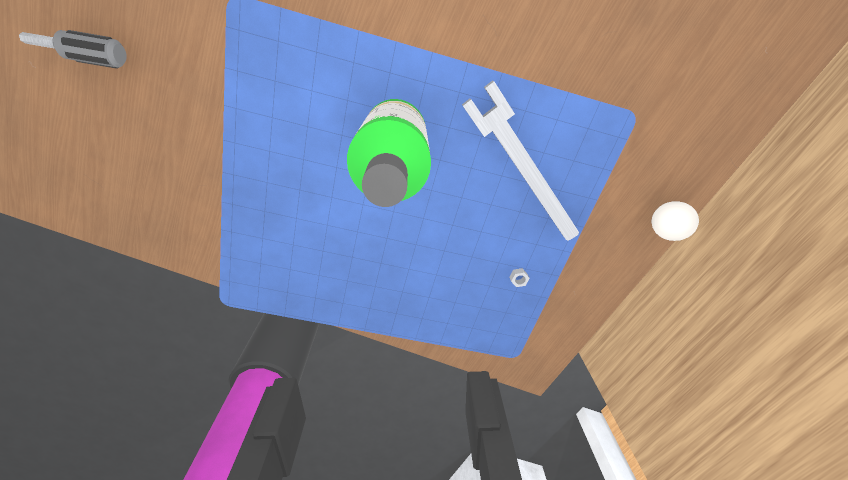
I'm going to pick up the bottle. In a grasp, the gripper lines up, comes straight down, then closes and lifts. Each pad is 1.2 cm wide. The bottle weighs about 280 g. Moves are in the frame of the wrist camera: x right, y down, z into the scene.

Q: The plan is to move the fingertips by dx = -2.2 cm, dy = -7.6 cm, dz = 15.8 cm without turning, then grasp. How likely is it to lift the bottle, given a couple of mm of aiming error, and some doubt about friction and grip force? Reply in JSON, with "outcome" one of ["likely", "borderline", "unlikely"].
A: {"outcome": "borderline"}

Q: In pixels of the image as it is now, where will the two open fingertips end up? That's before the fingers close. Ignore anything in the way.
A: (344, 187) and (406, 185)

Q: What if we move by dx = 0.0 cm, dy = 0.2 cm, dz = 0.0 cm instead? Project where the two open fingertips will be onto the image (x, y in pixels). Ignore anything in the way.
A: (302, 405) and (465, 400)

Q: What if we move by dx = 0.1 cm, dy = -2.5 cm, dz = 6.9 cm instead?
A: (354, 276) and (450, 273)
